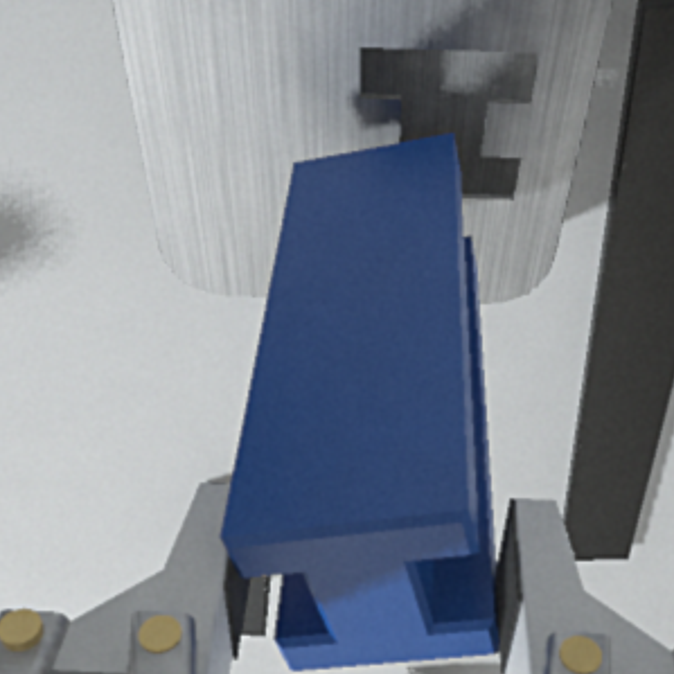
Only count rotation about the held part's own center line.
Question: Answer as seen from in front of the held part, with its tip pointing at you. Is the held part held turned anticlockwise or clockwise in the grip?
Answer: clockwise

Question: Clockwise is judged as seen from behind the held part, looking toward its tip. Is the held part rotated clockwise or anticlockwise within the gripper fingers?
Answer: anticlockwise

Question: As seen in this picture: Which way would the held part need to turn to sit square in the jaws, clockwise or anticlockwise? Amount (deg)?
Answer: clockwise, 14°

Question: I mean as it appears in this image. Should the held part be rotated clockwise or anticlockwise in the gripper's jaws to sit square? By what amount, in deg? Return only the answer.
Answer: clockwise, 14°
